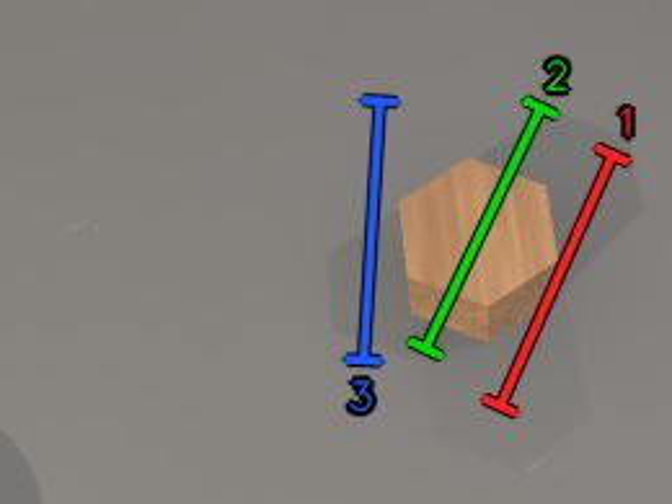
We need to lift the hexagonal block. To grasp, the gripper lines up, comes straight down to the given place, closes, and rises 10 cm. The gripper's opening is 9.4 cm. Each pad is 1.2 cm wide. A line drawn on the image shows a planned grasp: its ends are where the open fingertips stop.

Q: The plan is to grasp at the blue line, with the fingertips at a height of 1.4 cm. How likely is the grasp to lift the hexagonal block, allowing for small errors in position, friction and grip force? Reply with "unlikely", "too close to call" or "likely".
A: unlikely
